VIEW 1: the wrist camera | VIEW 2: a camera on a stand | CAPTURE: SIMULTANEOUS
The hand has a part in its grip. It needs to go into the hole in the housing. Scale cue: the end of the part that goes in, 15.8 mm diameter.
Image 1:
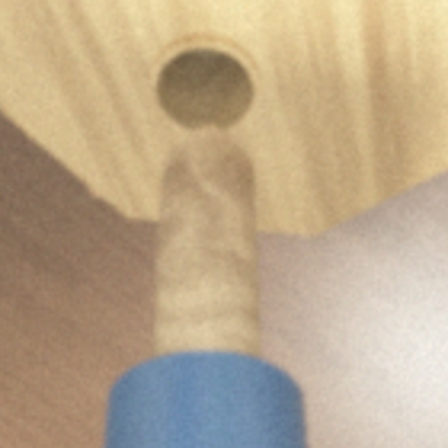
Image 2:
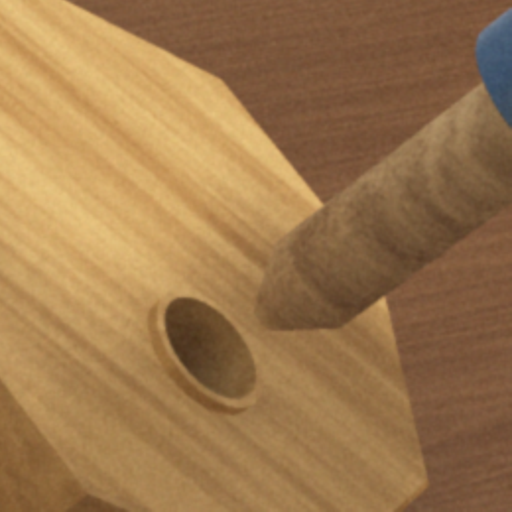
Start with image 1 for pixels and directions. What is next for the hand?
Shift the part 2 mm to the near side. Then slide it straight in.
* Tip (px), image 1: (208, 136)
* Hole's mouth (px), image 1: (205, 92)
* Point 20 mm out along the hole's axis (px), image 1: (204, 163)
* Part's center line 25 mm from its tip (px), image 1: (207, 238)
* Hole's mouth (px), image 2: (210, 347)
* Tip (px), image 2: (266, 315)
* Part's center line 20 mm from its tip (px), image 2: (360, 245)
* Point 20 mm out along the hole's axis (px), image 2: (299, 277)
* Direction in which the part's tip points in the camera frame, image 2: [-0.56, 0.58, 0.59]
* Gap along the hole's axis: 11 mm
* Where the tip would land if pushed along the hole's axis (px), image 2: (218, 353)
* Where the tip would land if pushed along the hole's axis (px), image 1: (208, 99)
